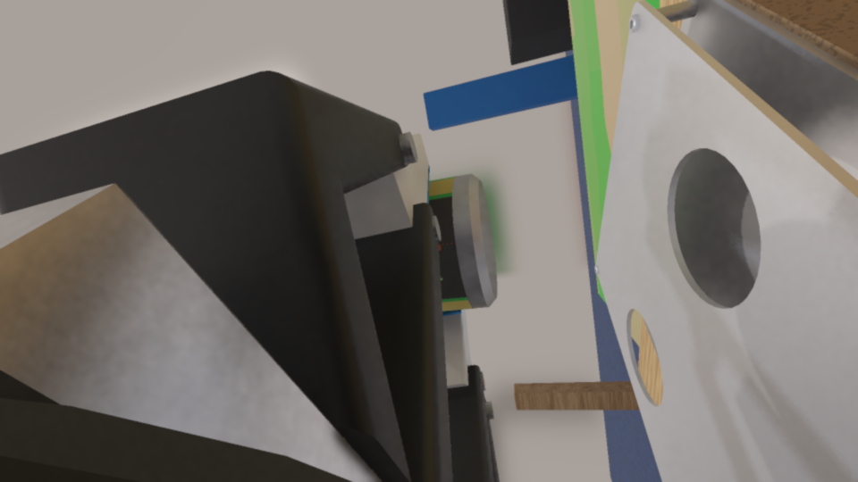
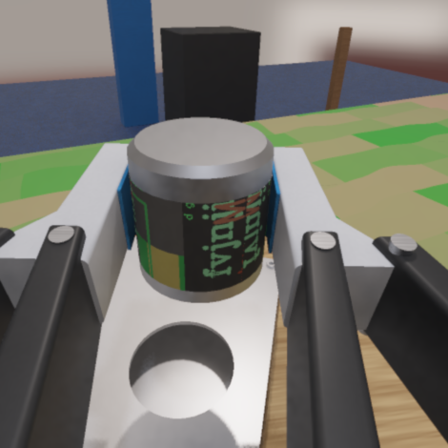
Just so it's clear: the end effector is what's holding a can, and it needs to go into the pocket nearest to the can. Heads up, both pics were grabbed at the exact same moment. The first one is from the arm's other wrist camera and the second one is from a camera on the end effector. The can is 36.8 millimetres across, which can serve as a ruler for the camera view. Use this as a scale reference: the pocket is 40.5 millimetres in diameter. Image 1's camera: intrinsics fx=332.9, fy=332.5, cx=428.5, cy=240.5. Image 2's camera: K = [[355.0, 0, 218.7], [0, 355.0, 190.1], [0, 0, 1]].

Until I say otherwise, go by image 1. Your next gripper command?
Move the can 4.4 mm down in the image and 7.3 mm away from the camera. Then push it straight in.
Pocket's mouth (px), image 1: (703, 228)
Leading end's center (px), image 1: (488, 238)
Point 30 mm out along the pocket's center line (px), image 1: (577, 243)
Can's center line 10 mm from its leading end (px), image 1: (453, 243)
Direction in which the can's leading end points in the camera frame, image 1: [0.96, -0.13, -0.25]
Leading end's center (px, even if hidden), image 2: (201, 262)
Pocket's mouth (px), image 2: (182, 363)
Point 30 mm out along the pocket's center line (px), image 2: (179, 308)
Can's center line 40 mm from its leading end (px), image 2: (201, 138)
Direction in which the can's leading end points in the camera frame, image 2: [-0.02, 0.87, 0.49]
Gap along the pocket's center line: 53.6 mm
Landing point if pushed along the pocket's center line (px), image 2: (202, 371)
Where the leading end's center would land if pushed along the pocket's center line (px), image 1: (717, 208)

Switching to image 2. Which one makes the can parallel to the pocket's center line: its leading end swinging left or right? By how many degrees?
0°
